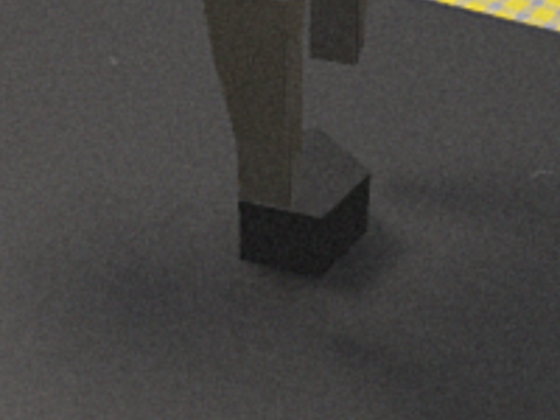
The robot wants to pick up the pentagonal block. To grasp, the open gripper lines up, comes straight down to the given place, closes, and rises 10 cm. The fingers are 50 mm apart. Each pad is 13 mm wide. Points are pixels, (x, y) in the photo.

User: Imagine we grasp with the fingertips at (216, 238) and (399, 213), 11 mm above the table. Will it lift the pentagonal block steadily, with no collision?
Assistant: Yes.
